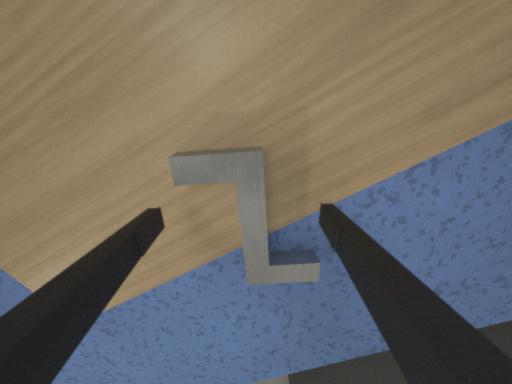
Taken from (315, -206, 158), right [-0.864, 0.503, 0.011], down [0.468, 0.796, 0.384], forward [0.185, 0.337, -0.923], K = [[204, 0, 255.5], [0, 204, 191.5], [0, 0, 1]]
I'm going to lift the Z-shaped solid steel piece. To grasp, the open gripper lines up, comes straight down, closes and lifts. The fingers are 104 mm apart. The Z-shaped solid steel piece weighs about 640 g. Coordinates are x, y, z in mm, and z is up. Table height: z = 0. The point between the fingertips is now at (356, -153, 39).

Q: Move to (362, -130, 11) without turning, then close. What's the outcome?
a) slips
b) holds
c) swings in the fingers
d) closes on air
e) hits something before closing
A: b

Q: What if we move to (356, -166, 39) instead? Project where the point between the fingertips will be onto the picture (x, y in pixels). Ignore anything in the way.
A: (230, 200)

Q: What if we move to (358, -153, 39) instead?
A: (238, 216)

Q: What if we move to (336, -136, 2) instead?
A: (274, 199)

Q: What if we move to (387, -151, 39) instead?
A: (204, 236)
